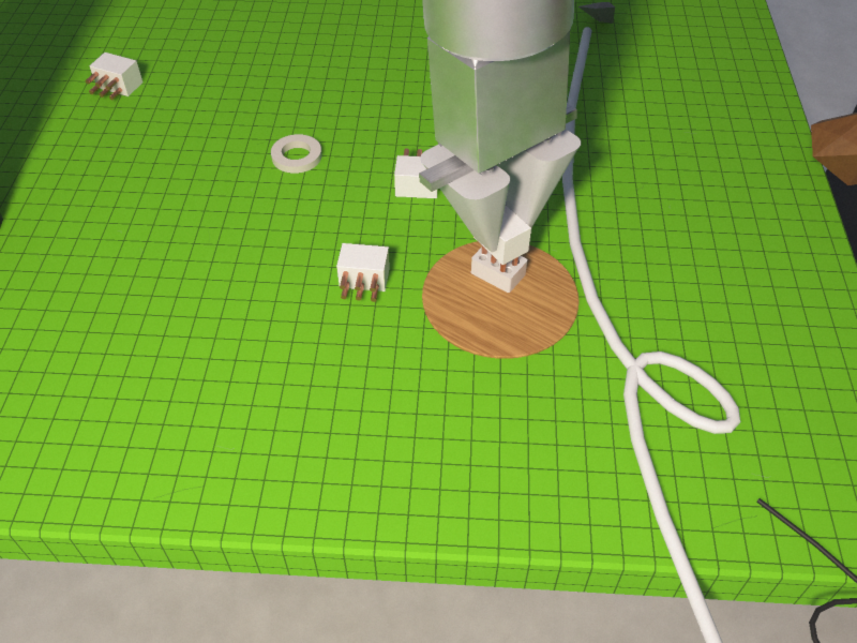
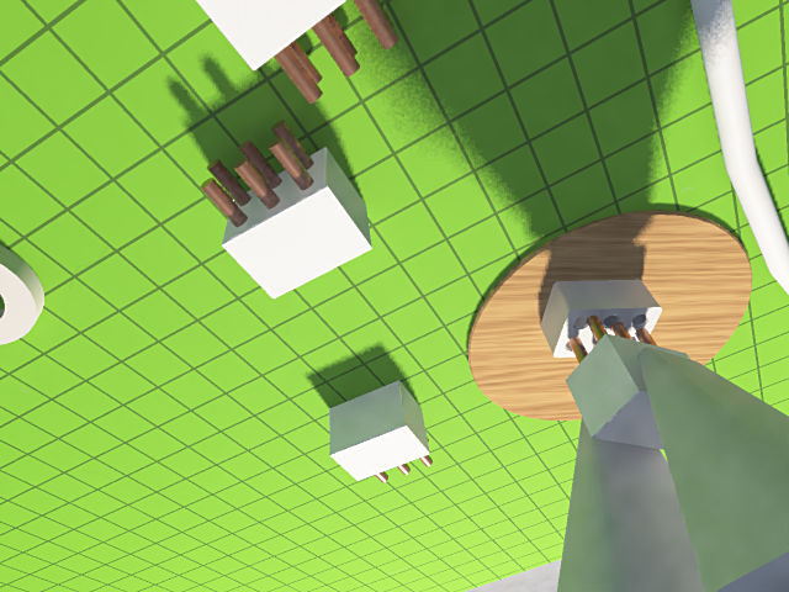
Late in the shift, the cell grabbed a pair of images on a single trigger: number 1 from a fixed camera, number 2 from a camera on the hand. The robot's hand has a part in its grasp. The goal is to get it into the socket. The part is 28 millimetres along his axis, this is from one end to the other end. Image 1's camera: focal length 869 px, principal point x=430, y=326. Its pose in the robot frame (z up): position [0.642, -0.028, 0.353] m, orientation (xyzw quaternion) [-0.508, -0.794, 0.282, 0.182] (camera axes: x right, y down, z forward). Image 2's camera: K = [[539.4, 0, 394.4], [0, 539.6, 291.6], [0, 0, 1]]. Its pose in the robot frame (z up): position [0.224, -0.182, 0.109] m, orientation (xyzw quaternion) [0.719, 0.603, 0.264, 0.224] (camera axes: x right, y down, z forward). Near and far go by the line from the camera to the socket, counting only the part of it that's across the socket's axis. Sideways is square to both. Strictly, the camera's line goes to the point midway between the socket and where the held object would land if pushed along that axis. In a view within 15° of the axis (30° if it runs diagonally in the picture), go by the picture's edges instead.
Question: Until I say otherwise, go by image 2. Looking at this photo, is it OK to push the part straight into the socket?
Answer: No. Turn the part 19 deg counterclockwise, as seen from its back end. Then push it straight in.

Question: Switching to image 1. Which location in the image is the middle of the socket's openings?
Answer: x=499, y=259

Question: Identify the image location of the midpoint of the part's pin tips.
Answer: x=499, y=258

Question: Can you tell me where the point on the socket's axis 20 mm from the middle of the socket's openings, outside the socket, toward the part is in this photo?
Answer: x=501, y=232

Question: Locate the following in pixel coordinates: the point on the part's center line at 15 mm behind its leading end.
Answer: x=501, y=238

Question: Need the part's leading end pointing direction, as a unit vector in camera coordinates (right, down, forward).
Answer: [0.00, 0.63, 0.77]

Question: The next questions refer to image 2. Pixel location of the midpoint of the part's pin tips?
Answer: x=607, y=336

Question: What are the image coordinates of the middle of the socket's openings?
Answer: x=606, y=333

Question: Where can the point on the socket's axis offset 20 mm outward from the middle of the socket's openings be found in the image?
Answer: x=641, y=392

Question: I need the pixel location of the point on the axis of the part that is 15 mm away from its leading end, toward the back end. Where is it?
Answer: x=633, y=380

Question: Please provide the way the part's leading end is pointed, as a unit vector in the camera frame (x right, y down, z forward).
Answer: [-0.11, -0.64, 0.76]

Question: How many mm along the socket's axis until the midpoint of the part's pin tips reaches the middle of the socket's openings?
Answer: 1.0 mm

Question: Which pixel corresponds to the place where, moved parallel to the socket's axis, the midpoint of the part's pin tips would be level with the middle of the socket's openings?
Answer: x=606, y=333

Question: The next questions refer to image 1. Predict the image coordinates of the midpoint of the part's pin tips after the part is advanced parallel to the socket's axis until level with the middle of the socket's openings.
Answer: x=499, y=259
